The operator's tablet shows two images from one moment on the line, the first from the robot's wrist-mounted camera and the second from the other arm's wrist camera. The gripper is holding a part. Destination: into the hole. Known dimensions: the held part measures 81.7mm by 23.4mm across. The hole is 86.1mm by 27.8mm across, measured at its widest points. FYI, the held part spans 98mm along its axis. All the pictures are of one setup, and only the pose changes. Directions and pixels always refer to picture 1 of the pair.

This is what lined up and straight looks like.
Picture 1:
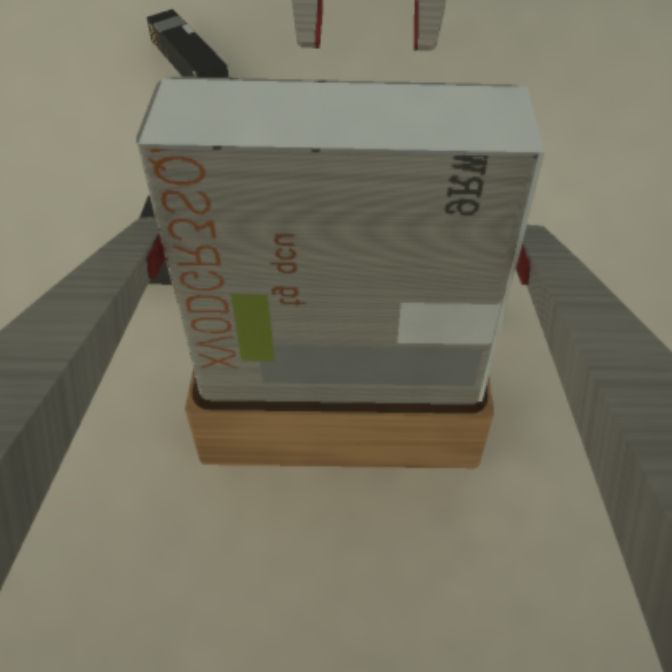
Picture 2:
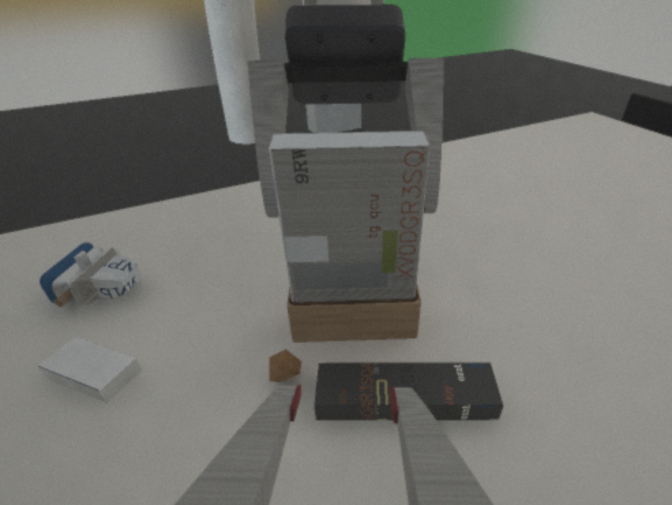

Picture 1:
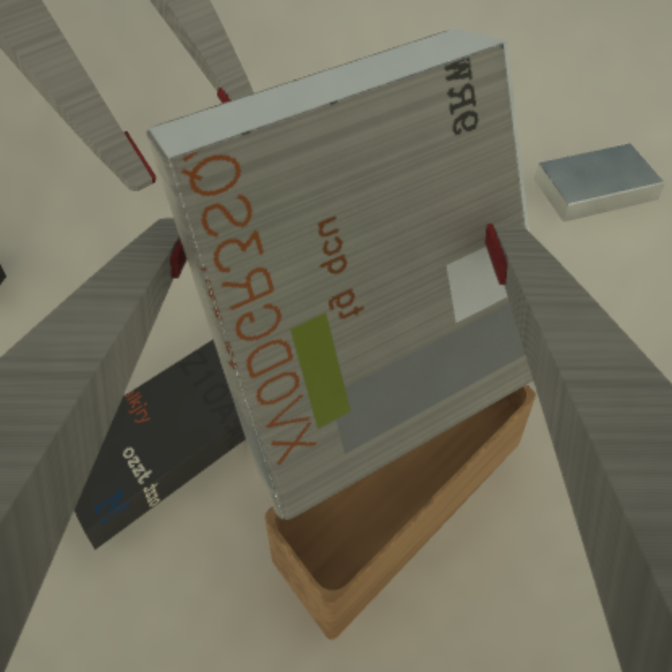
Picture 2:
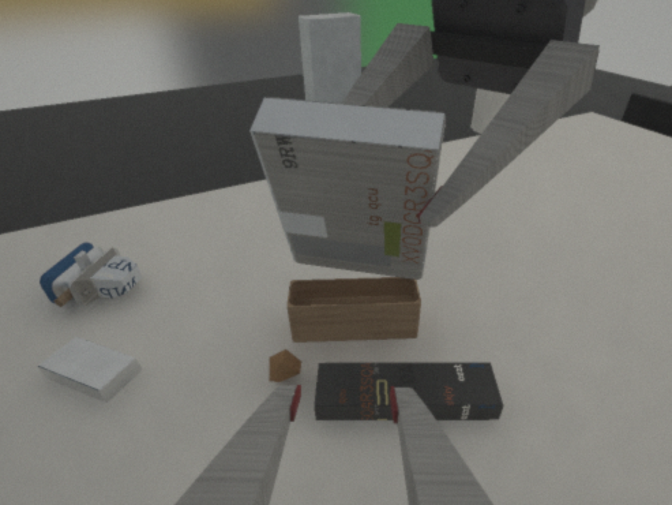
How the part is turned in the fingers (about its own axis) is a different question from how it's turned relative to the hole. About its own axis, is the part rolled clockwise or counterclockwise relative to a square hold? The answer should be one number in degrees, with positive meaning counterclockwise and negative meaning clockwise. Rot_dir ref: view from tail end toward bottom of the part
27
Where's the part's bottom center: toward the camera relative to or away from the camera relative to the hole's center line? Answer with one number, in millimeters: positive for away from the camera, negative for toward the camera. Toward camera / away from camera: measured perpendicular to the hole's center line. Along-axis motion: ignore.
-4
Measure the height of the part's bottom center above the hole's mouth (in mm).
28

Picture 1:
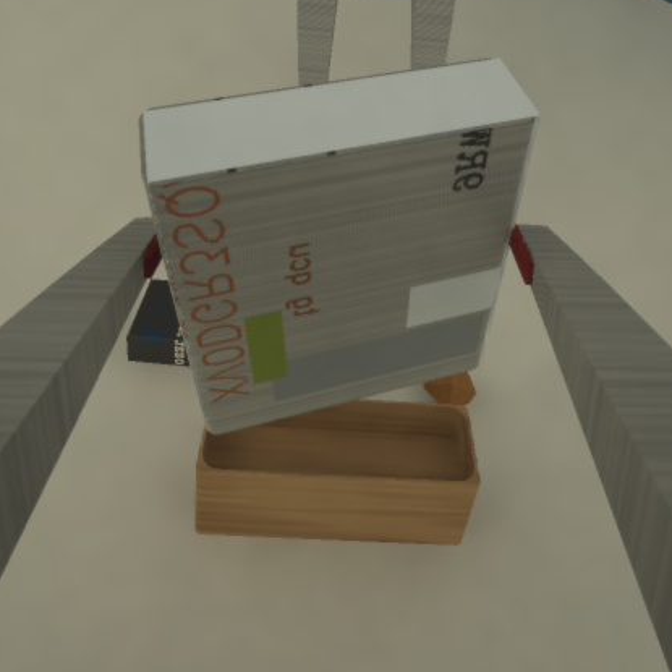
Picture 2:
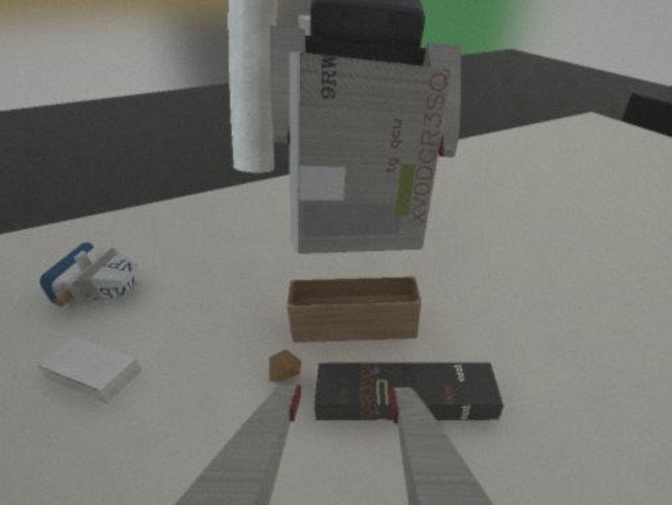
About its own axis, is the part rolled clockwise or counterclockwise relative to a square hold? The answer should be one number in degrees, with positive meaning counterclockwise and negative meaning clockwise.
16
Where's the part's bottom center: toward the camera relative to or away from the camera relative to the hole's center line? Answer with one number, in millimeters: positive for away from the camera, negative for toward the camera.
-3
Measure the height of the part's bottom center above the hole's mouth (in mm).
35
